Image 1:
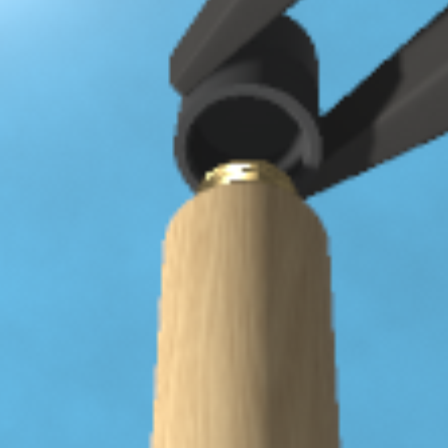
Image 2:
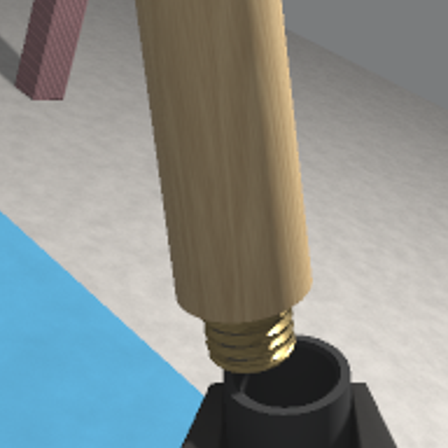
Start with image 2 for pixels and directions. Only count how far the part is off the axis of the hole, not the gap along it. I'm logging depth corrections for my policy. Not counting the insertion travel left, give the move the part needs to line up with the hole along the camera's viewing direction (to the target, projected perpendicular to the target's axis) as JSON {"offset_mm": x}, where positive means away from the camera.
{"offset_mm": -6}
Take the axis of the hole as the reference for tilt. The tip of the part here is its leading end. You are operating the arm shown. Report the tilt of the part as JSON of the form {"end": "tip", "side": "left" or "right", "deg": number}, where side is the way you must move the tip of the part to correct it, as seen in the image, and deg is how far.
{"end": "tip", "side": "left", "deg": 3.4}
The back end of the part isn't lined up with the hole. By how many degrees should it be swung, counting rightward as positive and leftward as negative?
+3.4°
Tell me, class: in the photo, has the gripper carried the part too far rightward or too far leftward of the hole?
It has carried it too far leftward.
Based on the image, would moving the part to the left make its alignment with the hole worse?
Yes
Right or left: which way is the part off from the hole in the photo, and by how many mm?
Left, 6 mm
